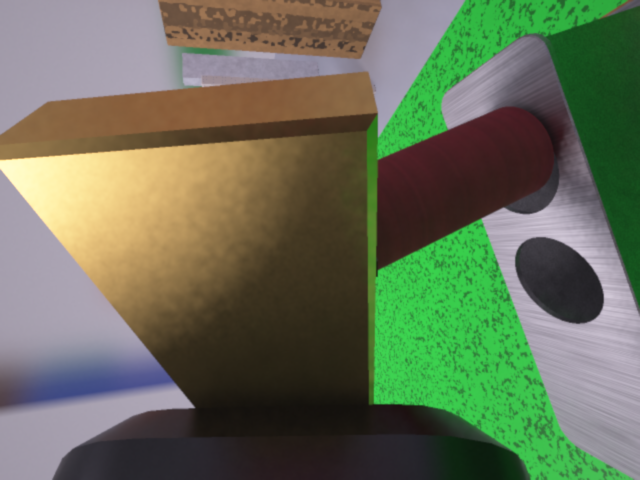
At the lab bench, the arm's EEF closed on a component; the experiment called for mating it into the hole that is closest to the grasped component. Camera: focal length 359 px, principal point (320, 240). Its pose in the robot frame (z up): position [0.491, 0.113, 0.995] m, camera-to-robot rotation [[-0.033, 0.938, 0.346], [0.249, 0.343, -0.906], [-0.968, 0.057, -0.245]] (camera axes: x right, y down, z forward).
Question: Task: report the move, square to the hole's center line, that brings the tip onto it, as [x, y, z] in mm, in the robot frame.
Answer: [6.0, -0.3, -1.9]
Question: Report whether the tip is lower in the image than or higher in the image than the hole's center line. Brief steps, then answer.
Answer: Tip at (511, 152), hole at (513, 169)
Gap along the axis ≈ 0.7 mm
Pushed straight in, it lands at (513, 151)
Its miss has a component of 16.7 px up in the image
Scale that way ≈ 3.01 px/mm
Offset = 16.7 / 3.01 = 5.5 mm
Final answer: higher
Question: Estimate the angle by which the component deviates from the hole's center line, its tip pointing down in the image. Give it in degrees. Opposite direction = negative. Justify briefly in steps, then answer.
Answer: Tip at (511, 152)
30 mm back along its center line: (436, 186)
If it were straight, that would be at (437, 183)
The difference has a component of 2.7 px down in the image
At about 3.24 px/mm, that's 2.7 / 3.24 = 0.8 mm
Its back end leans asin(0.8 / 30) = 2° that way, so its tip points up in the image
Final answer: -2
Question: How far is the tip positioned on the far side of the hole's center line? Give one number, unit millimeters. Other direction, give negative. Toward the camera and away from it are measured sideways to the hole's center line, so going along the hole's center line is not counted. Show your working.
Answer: Tip at (511, 152), hole at (513, 169)
Gap along the axis ≈ 0.7 mm
Pushed straight in, it lands at (513, 151)
Its miss has a component of 7.1 px towards the camera
Scale that way ≈ 2.42 px/mm
Offset = 7.1 / 2.42 = 2.9 mm
Final answer: -2.9
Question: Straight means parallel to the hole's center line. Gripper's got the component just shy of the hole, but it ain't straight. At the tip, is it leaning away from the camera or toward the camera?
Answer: Toward
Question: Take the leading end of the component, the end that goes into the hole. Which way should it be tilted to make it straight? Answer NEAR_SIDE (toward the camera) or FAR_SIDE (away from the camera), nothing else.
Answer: FAR_SIDE
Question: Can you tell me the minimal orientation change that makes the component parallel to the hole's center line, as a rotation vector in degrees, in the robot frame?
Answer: [-1, -2, 0]
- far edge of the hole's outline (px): (482, 182)
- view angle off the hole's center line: 46°
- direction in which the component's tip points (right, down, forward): [0.89, -0.41, 0.21]
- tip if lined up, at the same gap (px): (512, 170)
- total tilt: 2°
